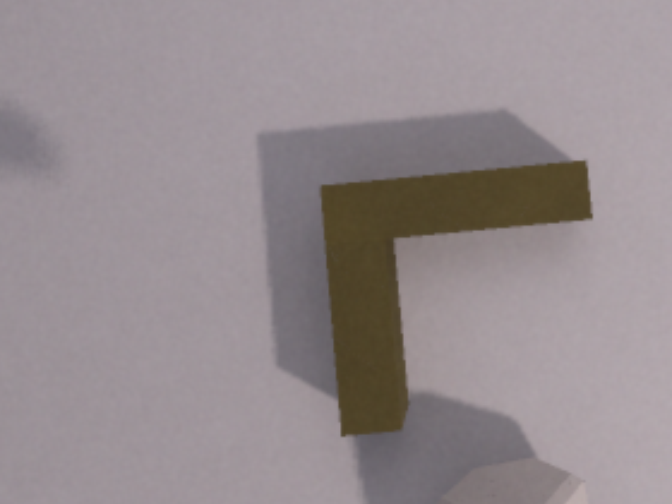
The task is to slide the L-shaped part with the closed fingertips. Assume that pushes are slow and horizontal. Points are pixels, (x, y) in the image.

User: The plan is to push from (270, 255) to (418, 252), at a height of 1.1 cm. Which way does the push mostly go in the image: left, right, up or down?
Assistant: right

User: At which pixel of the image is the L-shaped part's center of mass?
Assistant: (420, 253)

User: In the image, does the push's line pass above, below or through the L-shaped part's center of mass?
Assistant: Through it

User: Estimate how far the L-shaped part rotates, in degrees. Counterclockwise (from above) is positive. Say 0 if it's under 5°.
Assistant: 0
